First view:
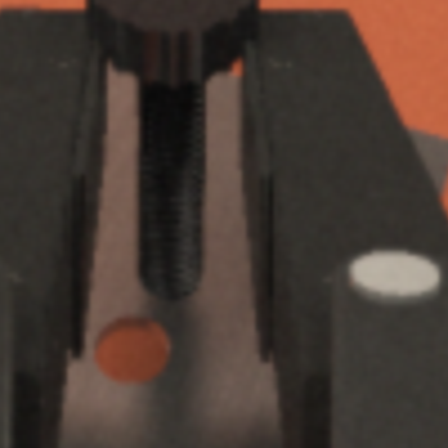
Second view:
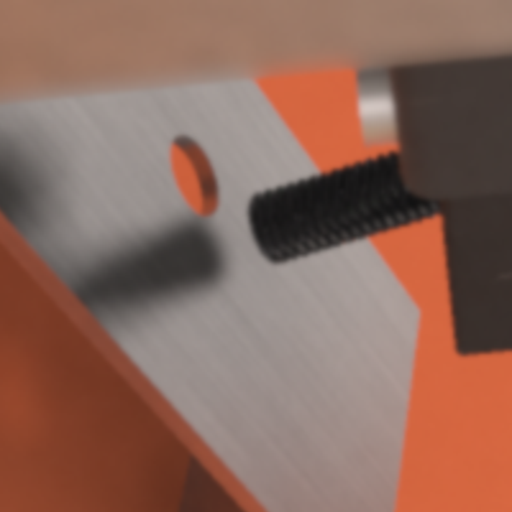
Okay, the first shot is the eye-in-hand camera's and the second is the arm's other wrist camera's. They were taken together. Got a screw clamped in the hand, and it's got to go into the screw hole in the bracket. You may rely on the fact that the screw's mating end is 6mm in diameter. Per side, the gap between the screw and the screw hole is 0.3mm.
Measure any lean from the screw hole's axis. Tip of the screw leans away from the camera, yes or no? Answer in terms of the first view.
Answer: No

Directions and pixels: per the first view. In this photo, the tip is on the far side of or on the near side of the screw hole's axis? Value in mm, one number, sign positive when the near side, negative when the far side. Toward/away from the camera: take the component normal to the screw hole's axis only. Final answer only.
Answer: -5.1

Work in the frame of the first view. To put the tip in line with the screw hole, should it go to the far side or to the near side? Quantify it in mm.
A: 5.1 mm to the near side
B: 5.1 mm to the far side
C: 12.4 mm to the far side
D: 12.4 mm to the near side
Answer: A

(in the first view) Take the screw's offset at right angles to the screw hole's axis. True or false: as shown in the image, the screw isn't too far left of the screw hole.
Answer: True
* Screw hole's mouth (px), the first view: (131, 349)
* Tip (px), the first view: (170, 275)
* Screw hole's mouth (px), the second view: (195, 175)
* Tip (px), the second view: (265, 229)
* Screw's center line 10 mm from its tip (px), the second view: (379, 194)
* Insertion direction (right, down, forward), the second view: [-0.89, 0.23, 0.38]
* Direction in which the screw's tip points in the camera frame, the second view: [-0.92, 0.21, 0.34]
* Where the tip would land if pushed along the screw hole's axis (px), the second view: (235, 239)
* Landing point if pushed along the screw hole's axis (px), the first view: (170, 296)

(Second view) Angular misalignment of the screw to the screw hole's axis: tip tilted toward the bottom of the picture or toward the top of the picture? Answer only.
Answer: Up

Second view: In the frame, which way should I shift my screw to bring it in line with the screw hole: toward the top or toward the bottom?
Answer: top

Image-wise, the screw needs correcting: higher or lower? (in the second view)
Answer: Higher
